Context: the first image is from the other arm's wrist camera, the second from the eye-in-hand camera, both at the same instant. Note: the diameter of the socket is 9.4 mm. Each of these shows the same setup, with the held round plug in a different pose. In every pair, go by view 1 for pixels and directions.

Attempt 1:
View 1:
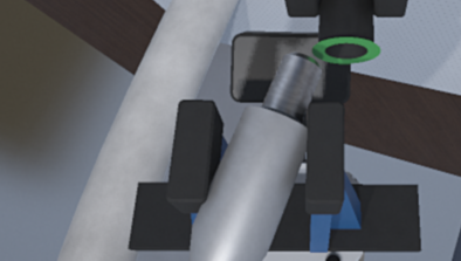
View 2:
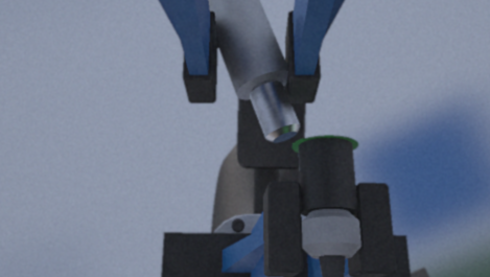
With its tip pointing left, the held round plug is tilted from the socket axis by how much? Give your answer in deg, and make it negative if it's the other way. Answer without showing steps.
-20

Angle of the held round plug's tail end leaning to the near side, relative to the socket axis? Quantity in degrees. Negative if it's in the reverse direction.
-2

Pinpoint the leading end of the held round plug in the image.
[304, 59]

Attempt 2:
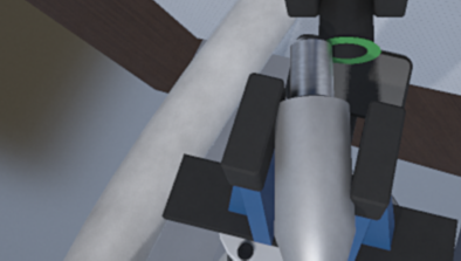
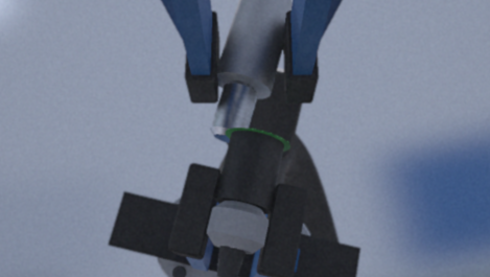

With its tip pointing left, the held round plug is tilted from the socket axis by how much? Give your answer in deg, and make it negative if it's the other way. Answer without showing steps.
3

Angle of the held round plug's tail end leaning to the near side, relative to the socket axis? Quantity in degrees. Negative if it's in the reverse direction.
0

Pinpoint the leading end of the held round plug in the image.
[310, 41]
